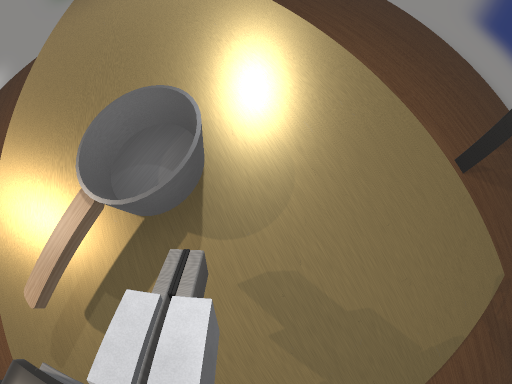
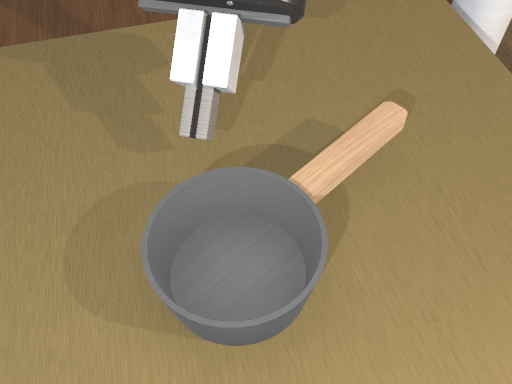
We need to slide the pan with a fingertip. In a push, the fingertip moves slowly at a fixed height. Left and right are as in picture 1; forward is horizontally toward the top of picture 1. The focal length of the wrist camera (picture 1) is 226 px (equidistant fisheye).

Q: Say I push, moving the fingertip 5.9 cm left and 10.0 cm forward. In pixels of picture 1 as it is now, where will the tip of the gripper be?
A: [138, 137]

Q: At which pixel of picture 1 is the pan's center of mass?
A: [138, 162]

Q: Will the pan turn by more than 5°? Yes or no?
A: Yes
